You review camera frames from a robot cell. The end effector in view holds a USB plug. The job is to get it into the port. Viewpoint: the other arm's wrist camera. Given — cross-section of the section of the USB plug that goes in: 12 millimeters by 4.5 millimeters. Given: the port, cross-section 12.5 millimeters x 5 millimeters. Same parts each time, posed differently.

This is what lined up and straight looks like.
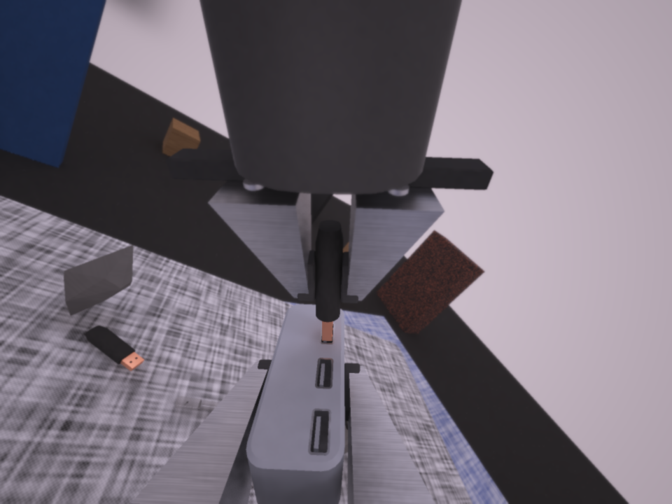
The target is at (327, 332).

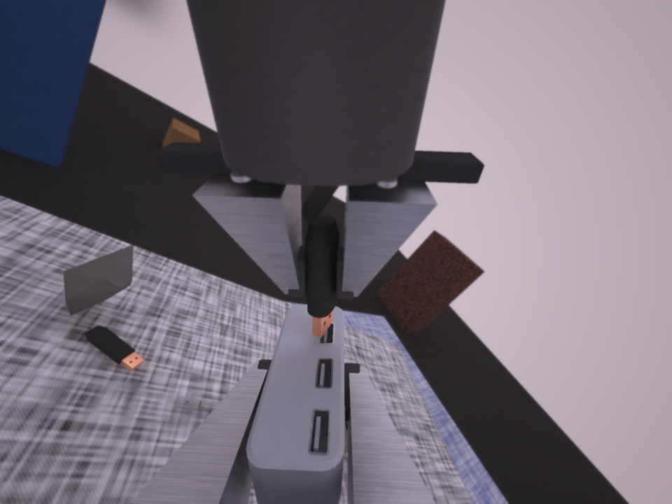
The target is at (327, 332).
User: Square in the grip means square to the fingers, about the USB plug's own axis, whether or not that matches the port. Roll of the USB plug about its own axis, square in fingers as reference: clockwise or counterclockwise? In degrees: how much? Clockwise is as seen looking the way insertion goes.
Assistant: clockwise, 22°

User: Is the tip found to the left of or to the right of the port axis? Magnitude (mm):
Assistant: left, 2.2 mm

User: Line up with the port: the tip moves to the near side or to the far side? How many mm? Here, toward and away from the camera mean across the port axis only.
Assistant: near side, 0.4 mm

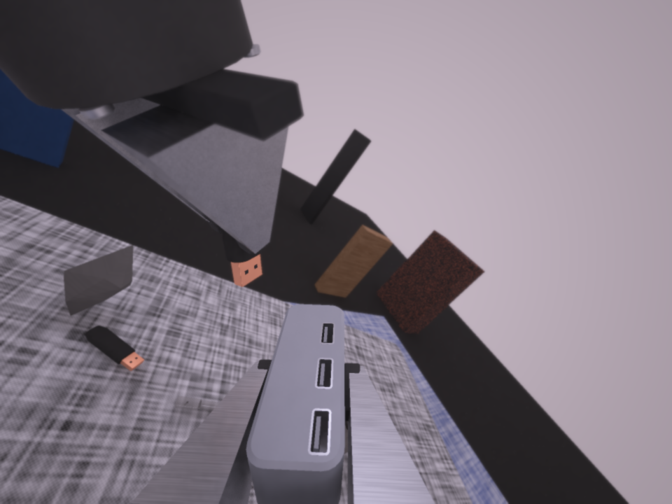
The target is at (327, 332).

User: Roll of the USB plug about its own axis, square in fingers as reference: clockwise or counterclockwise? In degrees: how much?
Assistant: counterclockwise, 10°

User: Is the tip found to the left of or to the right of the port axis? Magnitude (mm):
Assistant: left, 33.0 mm

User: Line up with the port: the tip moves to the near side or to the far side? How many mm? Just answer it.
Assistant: near side, 11.1 mm

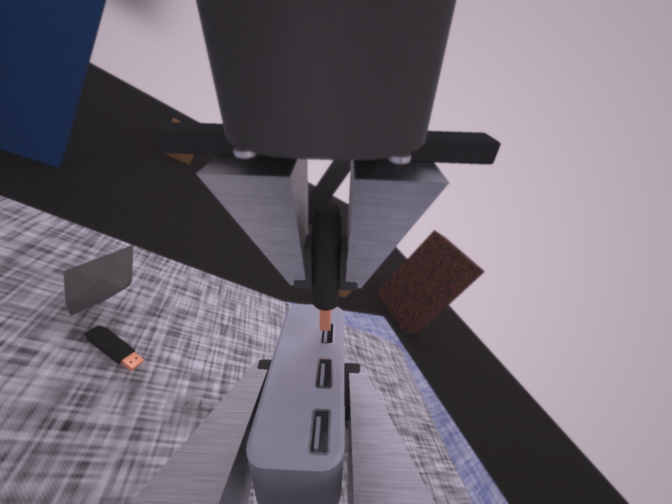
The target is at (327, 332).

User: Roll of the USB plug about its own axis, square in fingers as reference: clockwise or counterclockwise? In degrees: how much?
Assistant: 0°

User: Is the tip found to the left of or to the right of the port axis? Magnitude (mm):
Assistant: left, 0.9 mm

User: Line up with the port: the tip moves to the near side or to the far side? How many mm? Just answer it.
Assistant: far side, 1.4 mm

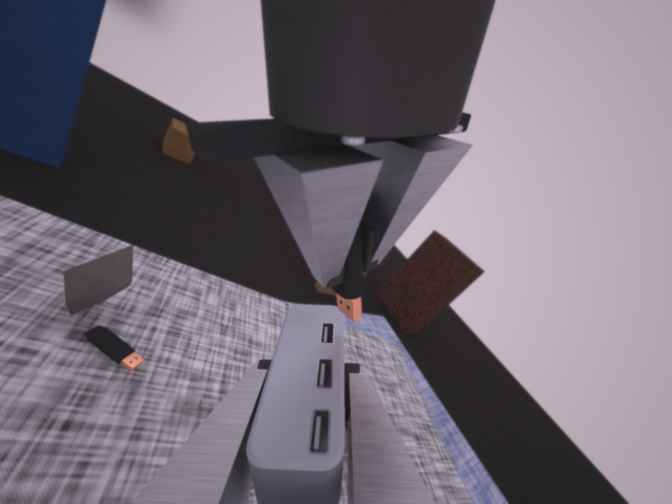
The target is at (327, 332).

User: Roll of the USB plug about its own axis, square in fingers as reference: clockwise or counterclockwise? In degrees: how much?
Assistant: 0°

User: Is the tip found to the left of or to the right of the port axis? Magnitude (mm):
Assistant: right, 9.5 mm

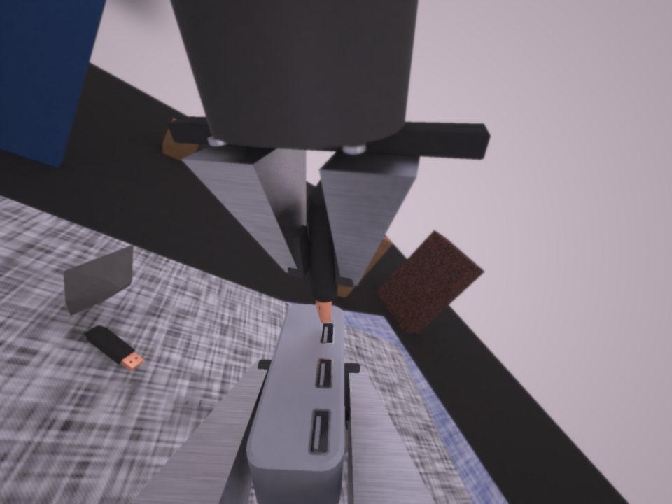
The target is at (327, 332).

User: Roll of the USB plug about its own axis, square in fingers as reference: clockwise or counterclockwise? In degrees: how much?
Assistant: counterclockwise, 31°

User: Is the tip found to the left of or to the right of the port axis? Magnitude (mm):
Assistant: left, 2.0 mm

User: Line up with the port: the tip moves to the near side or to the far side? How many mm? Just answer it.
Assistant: near side, 1.1 mm

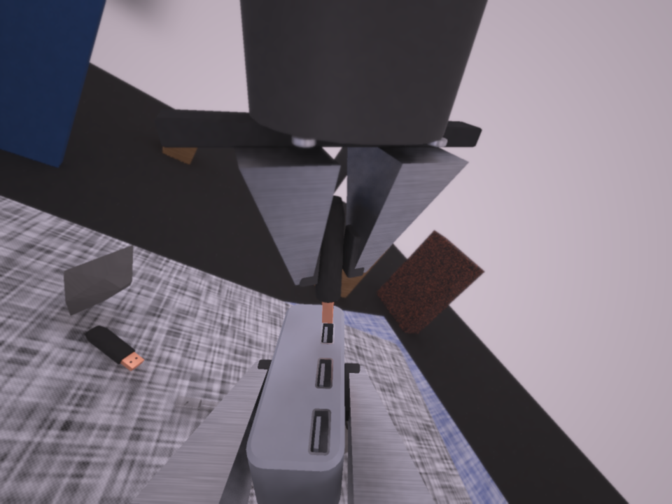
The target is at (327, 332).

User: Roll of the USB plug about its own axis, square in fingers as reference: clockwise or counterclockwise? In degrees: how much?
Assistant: clockwise, 23°

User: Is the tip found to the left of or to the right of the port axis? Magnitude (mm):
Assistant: 0.0 mm

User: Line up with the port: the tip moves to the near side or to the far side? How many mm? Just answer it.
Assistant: 0.0 mm

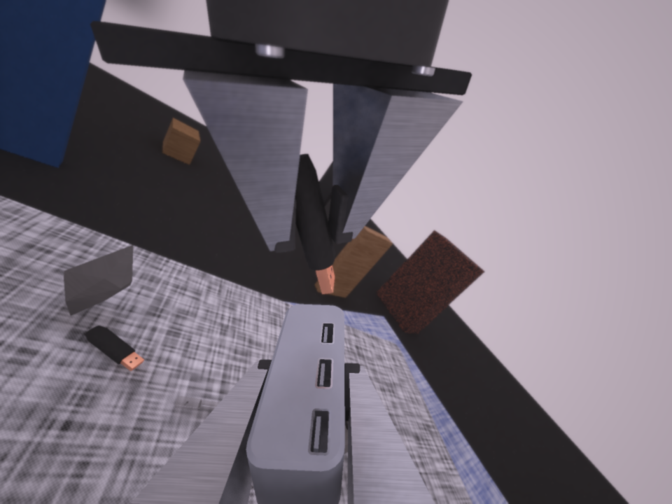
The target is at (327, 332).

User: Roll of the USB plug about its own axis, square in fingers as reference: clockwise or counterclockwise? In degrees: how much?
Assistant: clockwise, 27°

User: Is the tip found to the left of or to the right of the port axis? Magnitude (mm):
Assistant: 0.0 mm

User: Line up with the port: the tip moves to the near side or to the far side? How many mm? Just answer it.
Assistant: 0.0 mm
